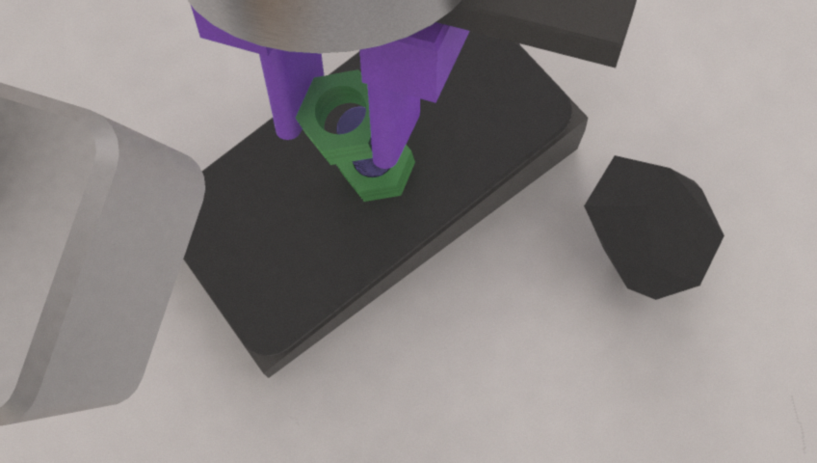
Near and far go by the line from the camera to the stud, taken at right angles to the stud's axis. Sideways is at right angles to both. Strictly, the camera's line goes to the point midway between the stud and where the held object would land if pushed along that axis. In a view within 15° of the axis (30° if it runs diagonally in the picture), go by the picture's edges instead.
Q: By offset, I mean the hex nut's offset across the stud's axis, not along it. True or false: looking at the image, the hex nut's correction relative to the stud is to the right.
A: True
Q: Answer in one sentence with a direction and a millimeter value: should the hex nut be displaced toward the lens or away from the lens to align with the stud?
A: It should be displaced 2 mm away from the lens.
